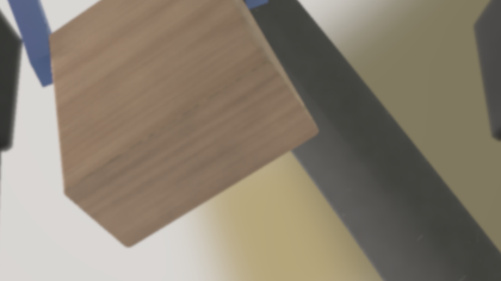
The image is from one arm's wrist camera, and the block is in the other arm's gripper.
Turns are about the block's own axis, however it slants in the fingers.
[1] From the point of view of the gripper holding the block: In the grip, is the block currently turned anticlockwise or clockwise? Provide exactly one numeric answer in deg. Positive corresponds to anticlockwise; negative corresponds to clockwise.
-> -16
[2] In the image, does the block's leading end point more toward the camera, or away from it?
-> toward
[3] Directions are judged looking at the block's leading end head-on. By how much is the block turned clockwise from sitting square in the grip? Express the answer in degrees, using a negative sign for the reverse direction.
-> -16
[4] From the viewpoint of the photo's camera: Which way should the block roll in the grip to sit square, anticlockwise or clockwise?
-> clockwise
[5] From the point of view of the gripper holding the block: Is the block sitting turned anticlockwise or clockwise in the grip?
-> clockwise
